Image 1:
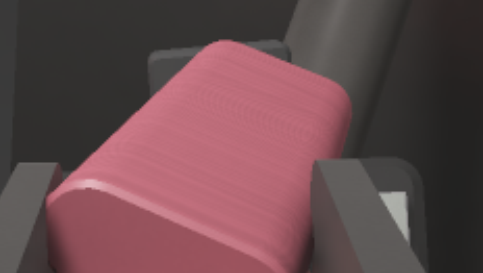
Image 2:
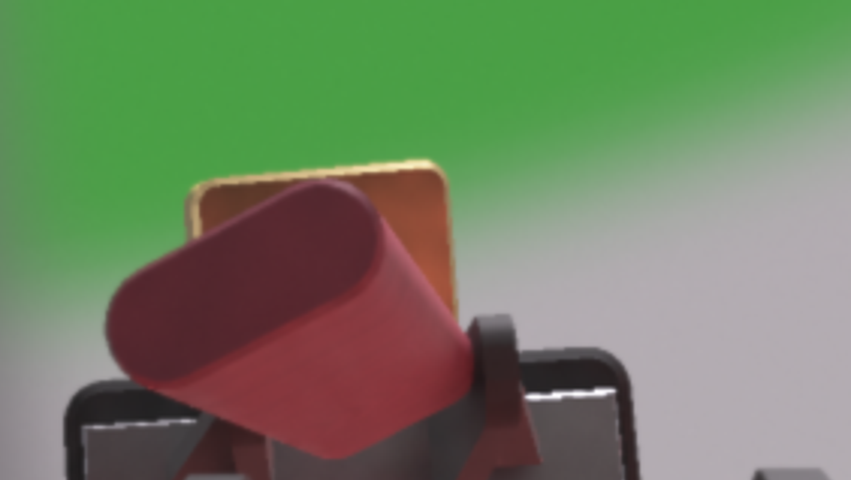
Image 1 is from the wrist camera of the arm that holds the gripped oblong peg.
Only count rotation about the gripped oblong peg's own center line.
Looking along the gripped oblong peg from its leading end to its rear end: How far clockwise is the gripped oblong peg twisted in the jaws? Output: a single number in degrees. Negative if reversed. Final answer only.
-22

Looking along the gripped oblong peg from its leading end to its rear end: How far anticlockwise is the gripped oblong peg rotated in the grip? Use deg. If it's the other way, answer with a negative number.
22
